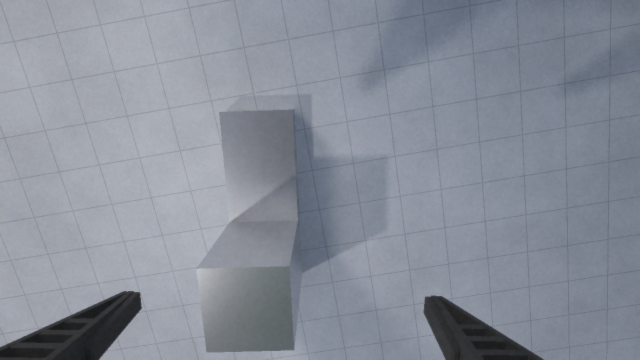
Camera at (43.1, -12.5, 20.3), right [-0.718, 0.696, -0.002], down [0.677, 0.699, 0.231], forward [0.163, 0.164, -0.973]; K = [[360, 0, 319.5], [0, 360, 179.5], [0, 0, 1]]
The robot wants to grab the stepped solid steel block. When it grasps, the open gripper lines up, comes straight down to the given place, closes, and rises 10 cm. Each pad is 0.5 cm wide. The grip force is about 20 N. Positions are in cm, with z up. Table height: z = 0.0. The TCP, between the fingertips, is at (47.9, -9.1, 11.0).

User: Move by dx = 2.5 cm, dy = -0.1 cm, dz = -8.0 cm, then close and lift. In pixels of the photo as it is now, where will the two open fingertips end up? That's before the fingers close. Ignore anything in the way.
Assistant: (184, 241) and (342, 243)

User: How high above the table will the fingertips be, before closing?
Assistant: 3.0 cm

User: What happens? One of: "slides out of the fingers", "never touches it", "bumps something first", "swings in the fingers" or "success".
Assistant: success

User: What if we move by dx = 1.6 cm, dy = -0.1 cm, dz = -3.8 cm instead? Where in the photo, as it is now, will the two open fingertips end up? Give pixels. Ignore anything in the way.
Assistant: (161, 269) and (365, 272)

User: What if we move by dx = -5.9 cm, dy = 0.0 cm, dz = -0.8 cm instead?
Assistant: (289, 152) and (576, 156)
